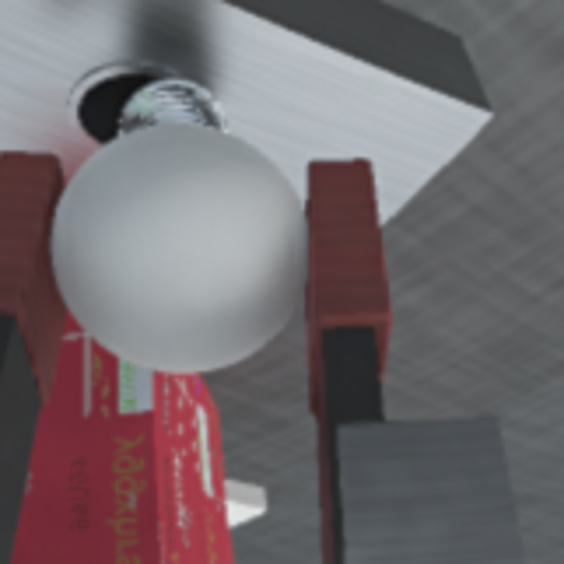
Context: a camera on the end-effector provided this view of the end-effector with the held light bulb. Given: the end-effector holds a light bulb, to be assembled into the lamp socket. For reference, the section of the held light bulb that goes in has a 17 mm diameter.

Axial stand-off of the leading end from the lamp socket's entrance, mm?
2.7 mm

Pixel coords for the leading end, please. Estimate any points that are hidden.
(173, 124)

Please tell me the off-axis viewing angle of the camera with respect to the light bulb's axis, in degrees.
25.8

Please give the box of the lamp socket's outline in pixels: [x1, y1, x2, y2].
[77, 73, 190, 152]

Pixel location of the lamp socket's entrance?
(134, 114)

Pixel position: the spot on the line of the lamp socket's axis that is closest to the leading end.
(134, 126)

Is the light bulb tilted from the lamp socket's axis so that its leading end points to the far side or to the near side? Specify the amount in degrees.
19.7 deg to the far side

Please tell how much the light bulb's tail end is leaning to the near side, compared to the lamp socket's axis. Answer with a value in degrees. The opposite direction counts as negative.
19.7

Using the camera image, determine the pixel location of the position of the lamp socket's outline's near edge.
(132, 73)

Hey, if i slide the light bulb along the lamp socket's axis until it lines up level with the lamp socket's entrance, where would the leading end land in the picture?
(172, 112)

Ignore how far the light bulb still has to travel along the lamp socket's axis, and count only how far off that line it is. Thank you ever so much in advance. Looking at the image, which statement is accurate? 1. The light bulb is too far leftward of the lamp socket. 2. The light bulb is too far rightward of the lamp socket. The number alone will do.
2

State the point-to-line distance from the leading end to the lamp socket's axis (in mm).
6.3
